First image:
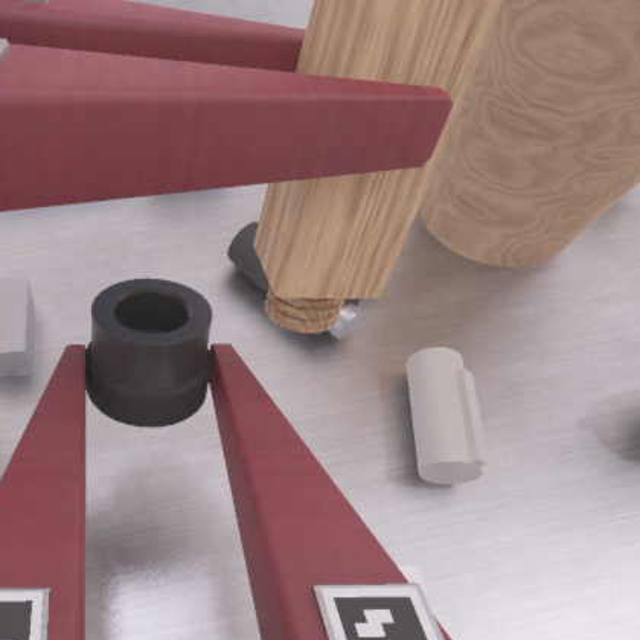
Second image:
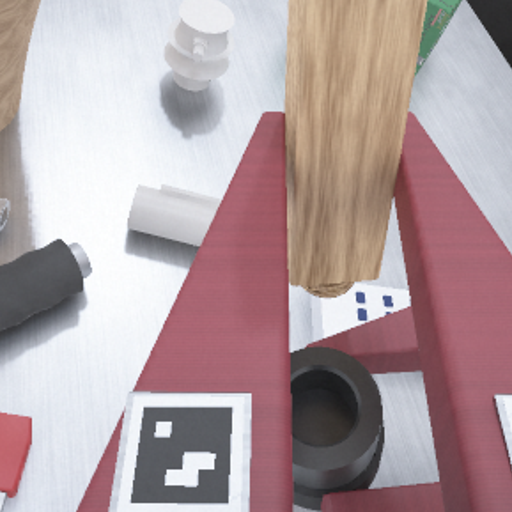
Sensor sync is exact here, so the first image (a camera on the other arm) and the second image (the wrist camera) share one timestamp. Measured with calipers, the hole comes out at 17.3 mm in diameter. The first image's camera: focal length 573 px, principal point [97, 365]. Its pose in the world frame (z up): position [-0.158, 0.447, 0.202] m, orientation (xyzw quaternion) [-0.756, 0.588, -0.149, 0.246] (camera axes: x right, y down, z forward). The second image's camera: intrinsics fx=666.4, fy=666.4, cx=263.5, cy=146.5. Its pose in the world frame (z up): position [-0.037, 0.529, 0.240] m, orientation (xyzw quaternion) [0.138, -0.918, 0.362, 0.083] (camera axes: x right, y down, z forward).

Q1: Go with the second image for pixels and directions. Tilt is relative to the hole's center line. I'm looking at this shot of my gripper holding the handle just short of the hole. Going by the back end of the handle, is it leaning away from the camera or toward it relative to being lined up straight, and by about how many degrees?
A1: Away from the camera, 1.8°
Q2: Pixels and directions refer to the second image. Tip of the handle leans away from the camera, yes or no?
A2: No
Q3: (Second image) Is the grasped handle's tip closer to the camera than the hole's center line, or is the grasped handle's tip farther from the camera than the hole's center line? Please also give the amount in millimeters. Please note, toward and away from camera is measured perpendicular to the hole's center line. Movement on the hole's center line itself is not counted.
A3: 32.7 mm farther
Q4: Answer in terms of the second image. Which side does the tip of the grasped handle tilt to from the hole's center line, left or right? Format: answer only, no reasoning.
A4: Left
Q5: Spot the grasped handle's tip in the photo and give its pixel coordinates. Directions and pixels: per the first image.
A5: [299, 312]
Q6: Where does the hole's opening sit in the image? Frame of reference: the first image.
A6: [151, 309]
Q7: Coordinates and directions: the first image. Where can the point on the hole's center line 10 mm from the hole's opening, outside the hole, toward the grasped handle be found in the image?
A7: [154, 271]
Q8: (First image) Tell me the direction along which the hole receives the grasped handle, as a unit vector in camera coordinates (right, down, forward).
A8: [0.00, 0.77, 0.63]
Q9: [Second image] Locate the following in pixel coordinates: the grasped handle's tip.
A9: [325, 273]
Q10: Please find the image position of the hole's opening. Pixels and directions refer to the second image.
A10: [319, 404]
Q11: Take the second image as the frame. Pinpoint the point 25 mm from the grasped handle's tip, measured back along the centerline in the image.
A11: [331, 210]
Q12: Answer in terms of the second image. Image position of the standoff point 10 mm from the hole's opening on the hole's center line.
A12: [320, 385]
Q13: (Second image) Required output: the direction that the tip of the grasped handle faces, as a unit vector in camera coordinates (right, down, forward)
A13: [0.01, 0.71, 0.70]
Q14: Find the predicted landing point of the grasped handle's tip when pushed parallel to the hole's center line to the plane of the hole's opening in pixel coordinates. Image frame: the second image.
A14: [325, 280]
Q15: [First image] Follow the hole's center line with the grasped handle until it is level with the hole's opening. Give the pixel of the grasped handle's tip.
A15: [296, 324]
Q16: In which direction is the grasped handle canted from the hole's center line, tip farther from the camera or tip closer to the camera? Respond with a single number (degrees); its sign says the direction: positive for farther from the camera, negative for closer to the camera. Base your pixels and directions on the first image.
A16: 2.2
